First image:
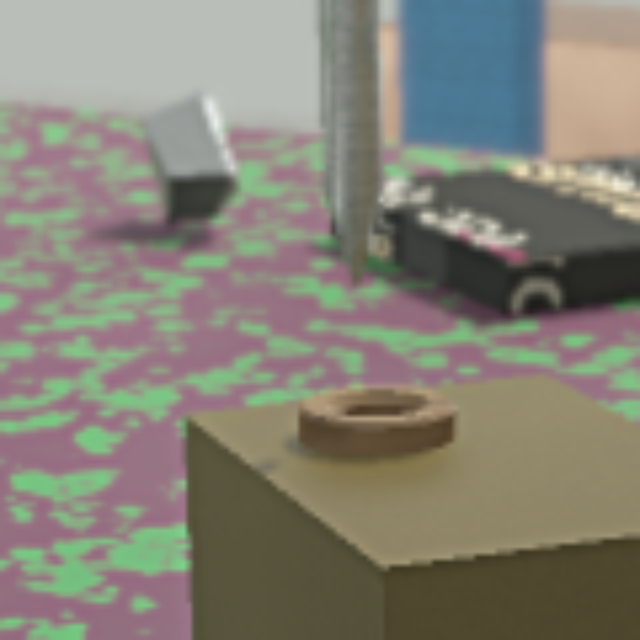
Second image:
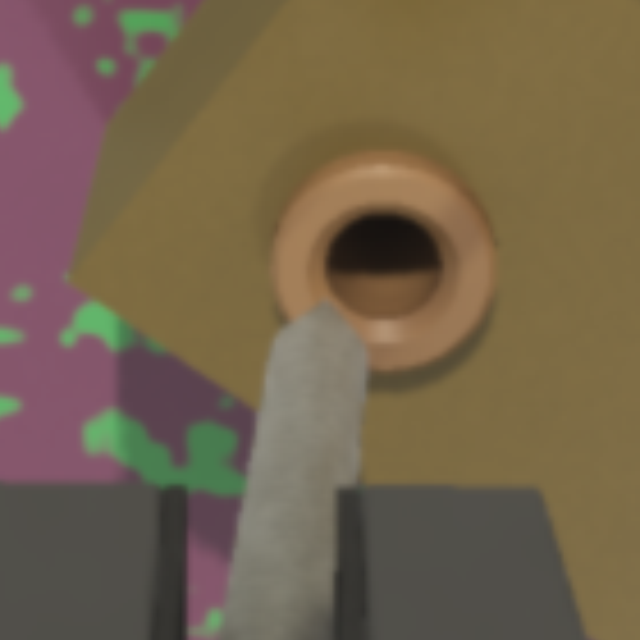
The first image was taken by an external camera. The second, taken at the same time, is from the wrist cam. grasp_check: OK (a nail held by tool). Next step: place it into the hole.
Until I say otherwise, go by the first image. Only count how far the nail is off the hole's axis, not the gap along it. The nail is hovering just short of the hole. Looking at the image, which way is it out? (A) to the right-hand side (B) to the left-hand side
B
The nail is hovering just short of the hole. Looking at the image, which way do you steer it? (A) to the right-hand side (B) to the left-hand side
A
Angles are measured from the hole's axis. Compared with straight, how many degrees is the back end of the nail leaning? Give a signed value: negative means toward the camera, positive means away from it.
+3.0°
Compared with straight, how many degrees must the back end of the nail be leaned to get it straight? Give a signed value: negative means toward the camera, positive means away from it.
-3.0°
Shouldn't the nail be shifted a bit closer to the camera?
Yes
